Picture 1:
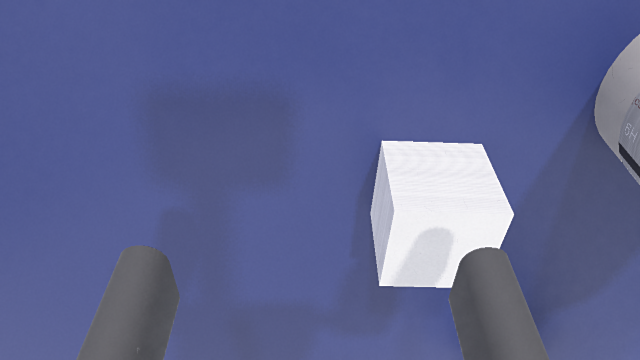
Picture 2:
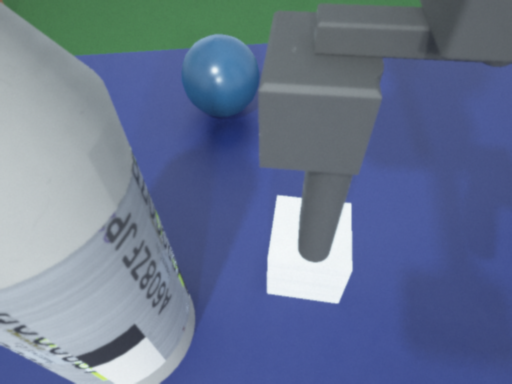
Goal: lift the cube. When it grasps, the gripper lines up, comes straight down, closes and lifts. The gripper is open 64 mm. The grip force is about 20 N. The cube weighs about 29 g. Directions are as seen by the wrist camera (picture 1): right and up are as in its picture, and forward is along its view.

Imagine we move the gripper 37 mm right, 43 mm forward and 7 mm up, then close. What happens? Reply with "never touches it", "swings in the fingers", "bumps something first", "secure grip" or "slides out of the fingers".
secure grip

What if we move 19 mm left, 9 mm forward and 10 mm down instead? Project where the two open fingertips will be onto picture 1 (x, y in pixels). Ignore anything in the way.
(111, 311) and (369, 312)

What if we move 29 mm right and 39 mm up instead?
(301, 109) and (579, 111)
